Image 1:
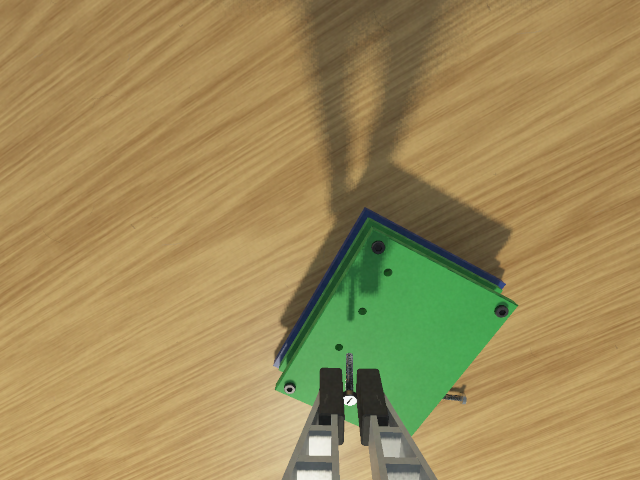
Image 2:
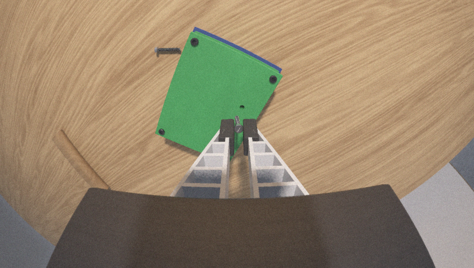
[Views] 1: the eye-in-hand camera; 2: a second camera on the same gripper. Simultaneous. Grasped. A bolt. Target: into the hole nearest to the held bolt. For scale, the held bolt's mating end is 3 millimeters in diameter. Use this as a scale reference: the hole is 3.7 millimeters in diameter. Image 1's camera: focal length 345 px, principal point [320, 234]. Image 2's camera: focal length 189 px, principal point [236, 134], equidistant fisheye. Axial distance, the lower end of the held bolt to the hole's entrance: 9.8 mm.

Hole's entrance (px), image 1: [338, 347]
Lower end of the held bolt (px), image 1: [349, 354]
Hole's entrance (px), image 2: [242, 107]
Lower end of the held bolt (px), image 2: [236, 117]
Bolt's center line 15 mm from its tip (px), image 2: [238, 124]
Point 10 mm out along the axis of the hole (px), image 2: [242, 113]
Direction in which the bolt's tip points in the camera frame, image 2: [-0.05, -0.41, 0.91]
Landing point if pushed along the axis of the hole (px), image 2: [236, 111]
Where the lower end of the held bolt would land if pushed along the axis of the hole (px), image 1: [348, 340]
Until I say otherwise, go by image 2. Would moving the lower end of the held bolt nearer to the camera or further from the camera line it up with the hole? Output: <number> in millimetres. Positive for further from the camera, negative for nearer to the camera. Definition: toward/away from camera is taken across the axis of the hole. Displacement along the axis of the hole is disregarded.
-3.5
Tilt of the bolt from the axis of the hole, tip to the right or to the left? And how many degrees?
Left, 3 degrees
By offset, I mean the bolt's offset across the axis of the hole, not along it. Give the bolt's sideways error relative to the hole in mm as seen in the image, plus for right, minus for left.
-4.0 mm
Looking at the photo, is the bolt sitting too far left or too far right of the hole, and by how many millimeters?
Too far left, 4.0 mm
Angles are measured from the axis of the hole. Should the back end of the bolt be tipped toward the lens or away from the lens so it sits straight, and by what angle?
Away from the lens, 8°
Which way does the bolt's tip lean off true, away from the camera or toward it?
Away
